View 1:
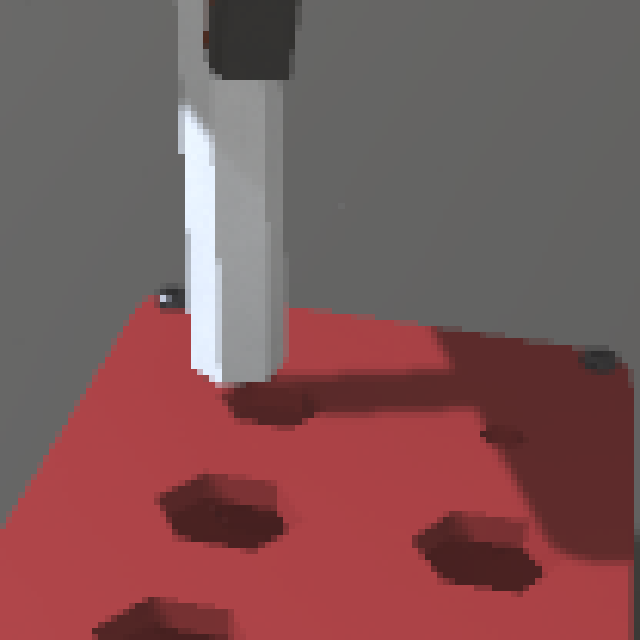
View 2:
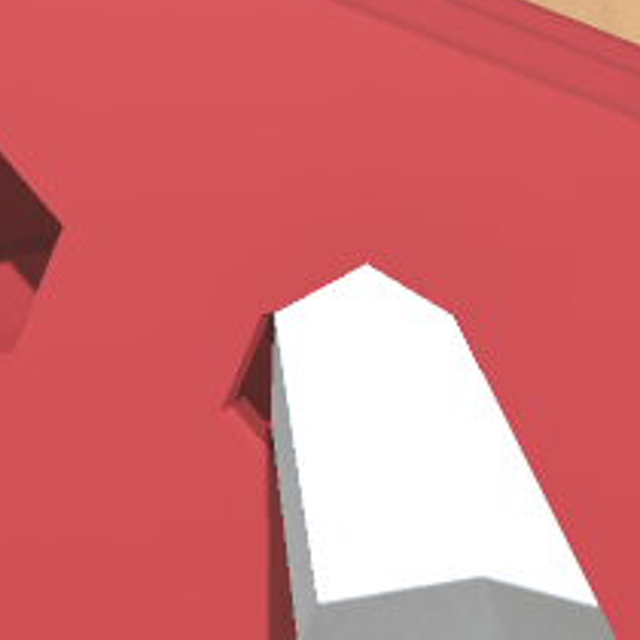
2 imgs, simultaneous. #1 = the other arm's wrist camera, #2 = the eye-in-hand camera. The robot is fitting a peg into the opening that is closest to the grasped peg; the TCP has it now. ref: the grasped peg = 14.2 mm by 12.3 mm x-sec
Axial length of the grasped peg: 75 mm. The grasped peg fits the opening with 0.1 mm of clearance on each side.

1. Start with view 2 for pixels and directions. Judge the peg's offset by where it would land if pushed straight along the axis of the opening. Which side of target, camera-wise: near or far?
Near.
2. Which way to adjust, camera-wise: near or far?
Far.
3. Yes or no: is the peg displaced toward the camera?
Yes
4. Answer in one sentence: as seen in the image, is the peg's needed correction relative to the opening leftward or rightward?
Its needed correction is leftward.
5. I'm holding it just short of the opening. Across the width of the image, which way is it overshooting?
To the right.
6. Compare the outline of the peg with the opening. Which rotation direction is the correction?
Clockwise
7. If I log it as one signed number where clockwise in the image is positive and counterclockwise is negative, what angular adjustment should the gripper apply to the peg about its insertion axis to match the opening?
20°
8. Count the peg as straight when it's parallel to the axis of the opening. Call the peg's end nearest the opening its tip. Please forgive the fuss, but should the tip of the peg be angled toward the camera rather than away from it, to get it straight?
Yes
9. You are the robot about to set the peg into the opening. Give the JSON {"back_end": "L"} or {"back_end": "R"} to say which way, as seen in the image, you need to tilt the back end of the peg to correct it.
{"back_end": "L"}
